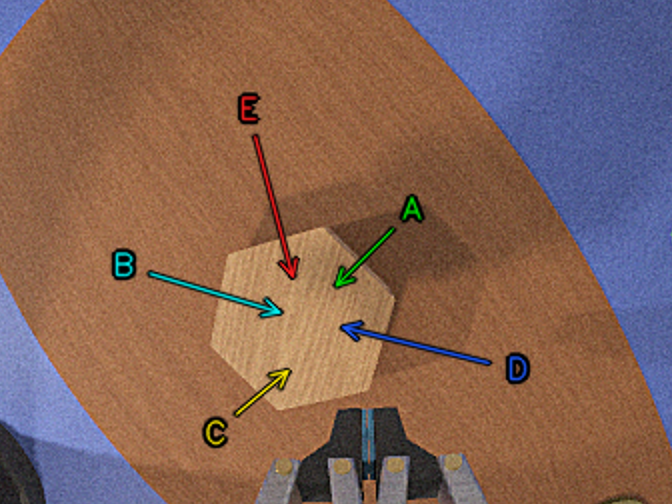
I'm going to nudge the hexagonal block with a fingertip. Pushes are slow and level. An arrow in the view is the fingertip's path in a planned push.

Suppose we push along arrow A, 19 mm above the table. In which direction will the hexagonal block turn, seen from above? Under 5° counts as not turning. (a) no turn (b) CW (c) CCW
a
